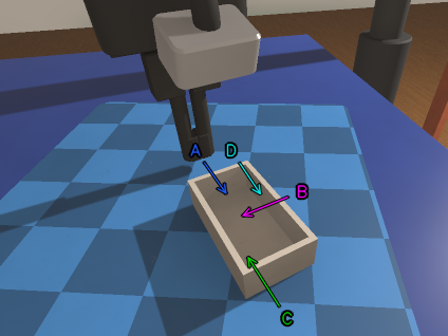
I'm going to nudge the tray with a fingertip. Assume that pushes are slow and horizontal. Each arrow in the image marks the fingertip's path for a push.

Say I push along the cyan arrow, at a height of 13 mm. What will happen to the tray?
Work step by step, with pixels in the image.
The push goes from [239, 163] to [260, 193].
In the image, it goes mostly down.
The center of mass is at [246, 222].
The push's line passes right of the center of mass.
Pushing down, right of the center of mass, turns it clockwise.
Answer: It slides, and turns clockwise by about 10° (seen from above).
